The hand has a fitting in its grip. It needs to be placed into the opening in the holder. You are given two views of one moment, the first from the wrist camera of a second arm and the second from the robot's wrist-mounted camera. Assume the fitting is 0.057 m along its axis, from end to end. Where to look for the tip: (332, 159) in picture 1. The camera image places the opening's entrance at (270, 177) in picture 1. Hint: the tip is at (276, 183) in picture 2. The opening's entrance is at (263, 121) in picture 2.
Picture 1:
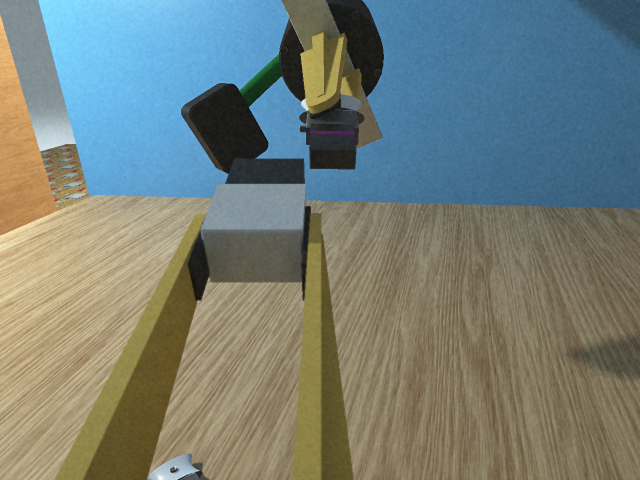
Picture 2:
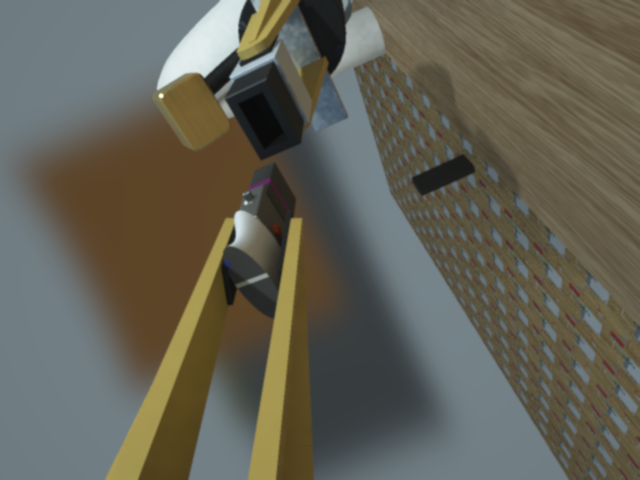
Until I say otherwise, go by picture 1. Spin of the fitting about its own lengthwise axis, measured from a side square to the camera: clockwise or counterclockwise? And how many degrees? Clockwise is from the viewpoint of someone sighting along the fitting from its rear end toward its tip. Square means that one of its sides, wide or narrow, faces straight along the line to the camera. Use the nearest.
counterclockwise, 1.9°
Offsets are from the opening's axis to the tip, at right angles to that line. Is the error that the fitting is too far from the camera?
No
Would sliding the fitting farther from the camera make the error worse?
No
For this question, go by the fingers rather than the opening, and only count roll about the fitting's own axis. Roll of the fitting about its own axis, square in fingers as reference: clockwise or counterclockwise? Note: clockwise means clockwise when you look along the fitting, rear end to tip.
counterclockwise
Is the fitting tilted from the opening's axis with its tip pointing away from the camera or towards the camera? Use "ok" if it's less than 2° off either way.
ok
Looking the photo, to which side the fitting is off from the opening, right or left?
Right
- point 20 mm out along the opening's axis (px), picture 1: (275, 154)
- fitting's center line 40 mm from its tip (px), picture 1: (331, 117)
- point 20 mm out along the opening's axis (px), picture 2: (255, 146)
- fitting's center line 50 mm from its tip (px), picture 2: (258, 268)
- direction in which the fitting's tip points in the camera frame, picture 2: [0.01, -0.57, 0.82]
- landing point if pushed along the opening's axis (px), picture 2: (276, 183)
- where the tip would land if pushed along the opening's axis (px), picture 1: (332, 159)
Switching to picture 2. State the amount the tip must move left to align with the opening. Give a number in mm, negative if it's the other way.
10
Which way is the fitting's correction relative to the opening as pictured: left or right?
Left
